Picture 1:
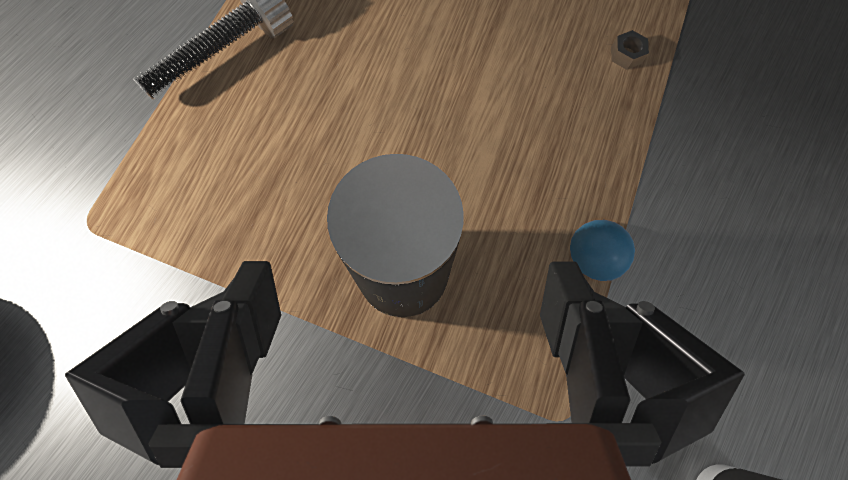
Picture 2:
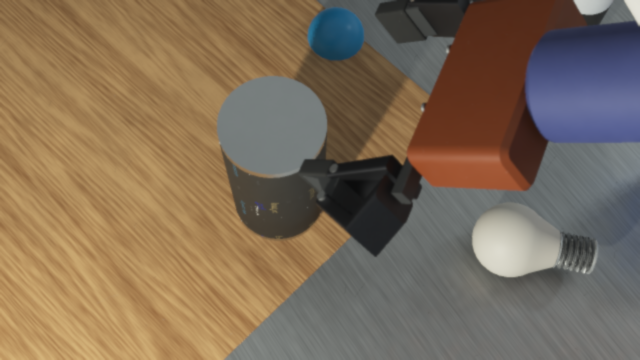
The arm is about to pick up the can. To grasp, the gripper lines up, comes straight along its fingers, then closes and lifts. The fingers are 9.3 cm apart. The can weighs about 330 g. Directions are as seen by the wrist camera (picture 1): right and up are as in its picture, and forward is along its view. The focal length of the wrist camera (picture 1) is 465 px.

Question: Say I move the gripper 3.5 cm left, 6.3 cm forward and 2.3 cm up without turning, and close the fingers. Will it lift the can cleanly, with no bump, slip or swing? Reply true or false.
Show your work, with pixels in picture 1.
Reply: Open fingertips: (246, 228) and (439, 228)
Their height above the table: 12.0 cm
Way in: a finger hits the can at (441, 264).
Answer: false

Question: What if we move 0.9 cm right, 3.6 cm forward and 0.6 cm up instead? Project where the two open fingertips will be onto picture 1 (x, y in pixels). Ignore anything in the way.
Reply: (324, 265) and (543, 266)

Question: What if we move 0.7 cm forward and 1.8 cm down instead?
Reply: (282, 338) and (539, 337)

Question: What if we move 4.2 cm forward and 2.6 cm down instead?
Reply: (307, 337) and (519, 337)

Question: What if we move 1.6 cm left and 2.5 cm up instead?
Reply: (231, 217) and (499, 218)
